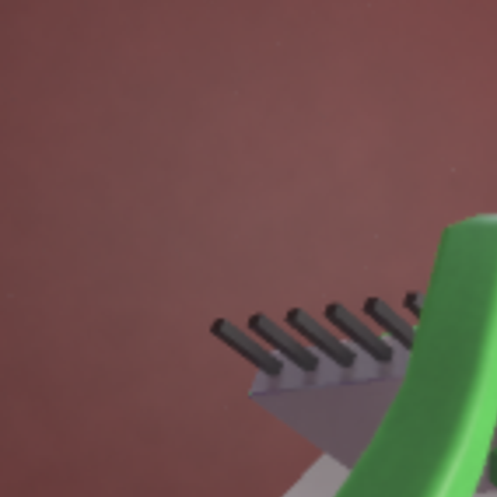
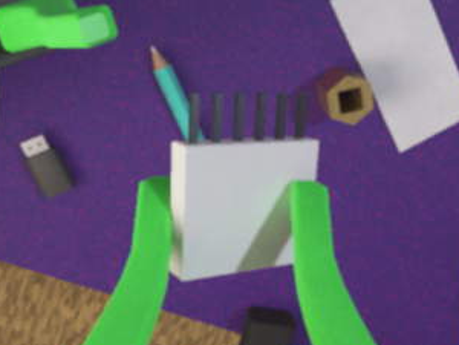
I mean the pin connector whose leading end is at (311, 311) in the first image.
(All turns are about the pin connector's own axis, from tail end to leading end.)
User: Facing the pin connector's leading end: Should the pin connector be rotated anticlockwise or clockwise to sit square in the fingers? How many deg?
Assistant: Clockwise, 29 deg
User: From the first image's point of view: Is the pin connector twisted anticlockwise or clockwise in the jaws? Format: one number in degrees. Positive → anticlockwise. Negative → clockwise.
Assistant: 29
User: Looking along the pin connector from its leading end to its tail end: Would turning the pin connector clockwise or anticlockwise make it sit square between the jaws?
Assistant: Clockwise
